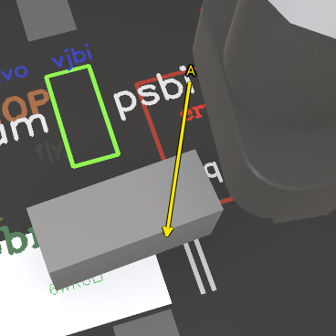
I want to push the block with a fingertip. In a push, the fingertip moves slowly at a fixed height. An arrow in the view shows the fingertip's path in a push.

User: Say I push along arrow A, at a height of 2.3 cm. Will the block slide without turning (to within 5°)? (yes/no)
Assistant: no
